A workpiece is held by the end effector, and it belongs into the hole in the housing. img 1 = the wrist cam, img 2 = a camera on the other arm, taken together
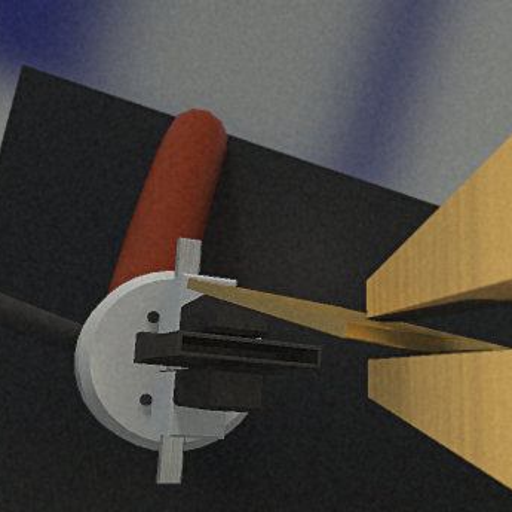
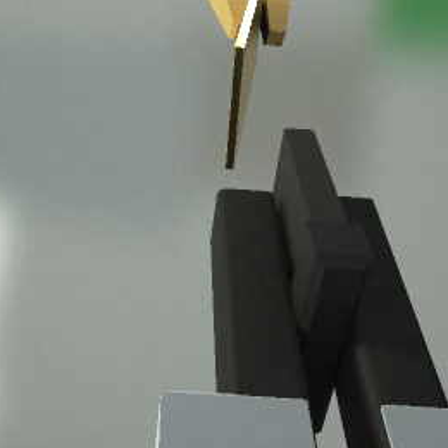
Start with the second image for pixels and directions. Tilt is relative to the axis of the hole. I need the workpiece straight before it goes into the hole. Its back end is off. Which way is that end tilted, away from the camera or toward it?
Away from the camera.
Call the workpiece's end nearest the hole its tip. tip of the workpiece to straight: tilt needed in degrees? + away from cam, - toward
+3°
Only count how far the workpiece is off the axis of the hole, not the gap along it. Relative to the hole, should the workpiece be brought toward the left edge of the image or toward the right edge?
It should be brought toward the right edge.
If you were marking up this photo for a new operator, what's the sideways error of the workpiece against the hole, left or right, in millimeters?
Left, 8.1 mm
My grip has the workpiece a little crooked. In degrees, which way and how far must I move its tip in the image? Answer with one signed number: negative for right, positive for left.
-10°
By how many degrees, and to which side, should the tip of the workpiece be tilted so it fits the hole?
10° to the right
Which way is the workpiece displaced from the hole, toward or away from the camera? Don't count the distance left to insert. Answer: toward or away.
toward
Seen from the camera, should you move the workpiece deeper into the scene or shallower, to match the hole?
Deeper
